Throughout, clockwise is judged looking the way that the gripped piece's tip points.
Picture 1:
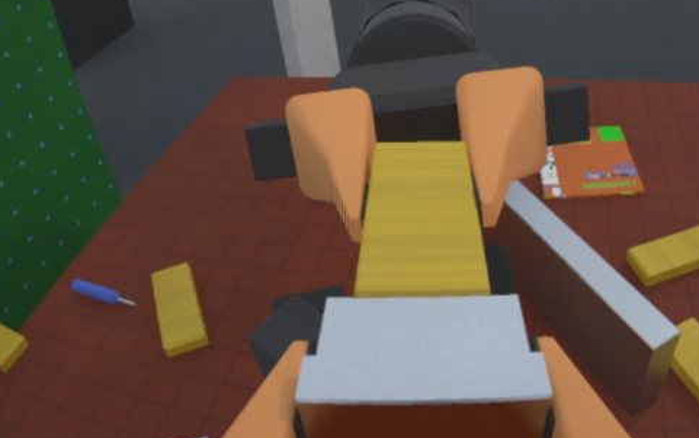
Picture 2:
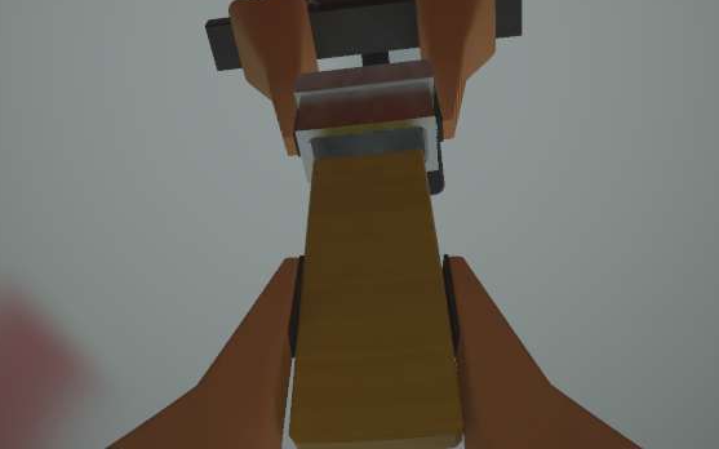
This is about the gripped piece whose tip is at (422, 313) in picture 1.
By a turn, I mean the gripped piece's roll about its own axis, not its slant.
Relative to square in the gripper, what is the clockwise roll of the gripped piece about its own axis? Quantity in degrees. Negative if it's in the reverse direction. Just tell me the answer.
-6.0
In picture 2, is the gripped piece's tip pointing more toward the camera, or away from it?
Away
